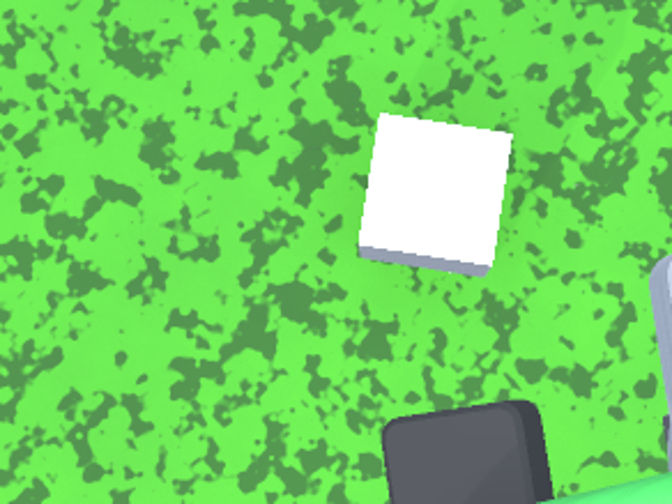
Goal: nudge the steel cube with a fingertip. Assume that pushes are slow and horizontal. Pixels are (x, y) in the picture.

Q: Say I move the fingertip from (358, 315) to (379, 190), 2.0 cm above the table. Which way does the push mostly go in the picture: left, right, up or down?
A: up

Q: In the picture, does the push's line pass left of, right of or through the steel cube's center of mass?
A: Left of it

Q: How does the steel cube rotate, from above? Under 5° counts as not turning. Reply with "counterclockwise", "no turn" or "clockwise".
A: clockwise
